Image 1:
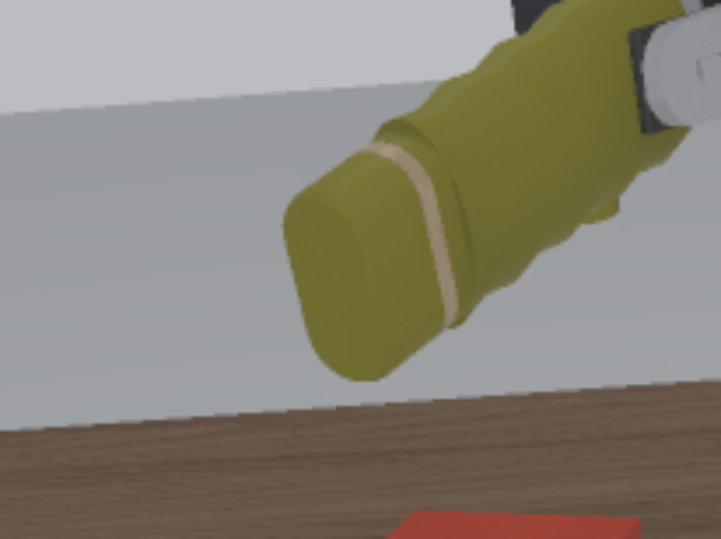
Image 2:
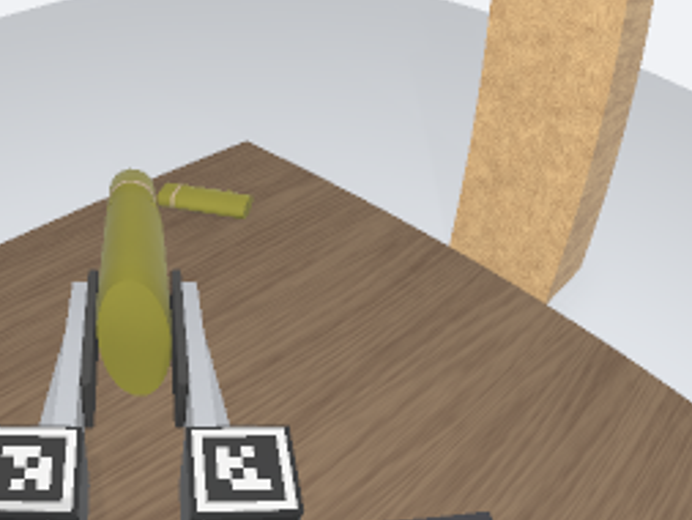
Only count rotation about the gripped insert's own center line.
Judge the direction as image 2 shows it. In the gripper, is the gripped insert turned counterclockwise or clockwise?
Counterclockwise
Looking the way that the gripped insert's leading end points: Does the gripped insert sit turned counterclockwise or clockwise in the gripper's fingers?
Counterclockwise
